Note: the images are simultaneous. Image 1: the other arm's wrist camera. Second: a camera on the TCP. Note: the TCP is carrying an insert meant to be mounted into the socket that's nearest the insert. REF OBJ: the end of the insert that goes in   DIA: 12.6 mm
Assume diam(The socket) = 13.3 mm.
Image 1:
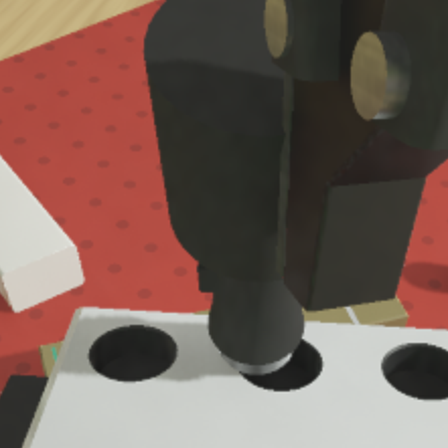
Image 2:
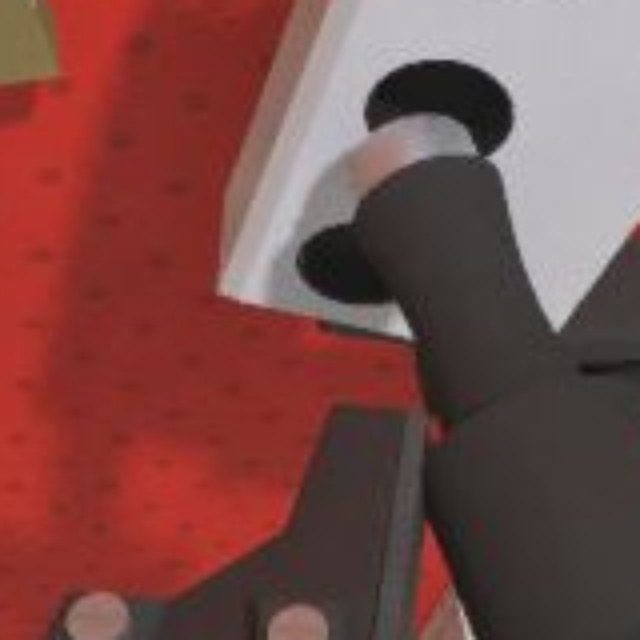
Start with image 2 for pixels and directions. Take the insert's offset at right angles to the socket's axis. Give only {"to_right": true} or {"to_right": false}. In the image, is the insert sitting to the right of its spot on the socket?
{"to_right": false}
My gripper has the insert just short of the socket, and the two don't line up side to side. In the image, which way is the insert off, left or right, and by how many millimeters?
Left, 3 mm
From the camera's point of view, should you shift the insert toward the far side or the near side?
The near side
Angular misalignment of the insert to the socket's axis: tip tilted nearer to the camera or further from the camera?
Nearer
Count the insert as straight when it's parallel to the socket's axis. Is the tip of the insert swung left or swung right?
It's swung left.
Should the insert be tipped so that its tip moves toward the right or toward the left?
Its tip should move toward the right.
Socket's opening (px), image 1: [279, 361]
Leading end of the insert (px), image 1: [256, 342]
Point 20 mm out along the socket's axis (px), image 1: [285, 255]
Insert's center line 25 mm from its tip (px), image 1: [257, 245]
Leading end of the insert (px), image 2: [407, 156]
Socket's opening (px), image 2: [440, 116]
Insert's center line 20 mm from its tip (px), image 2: [480, 329]
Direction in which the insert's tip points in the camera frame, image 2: [-0.37, -0.87, 0.32]
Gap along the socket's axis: 2 mm
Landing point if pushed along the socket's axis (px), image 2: [407, 139]
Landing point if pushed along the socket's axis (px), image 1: [255, 352]
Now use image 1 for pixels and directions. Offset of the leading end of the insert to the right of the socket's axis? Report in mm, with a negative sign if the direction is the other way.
-4
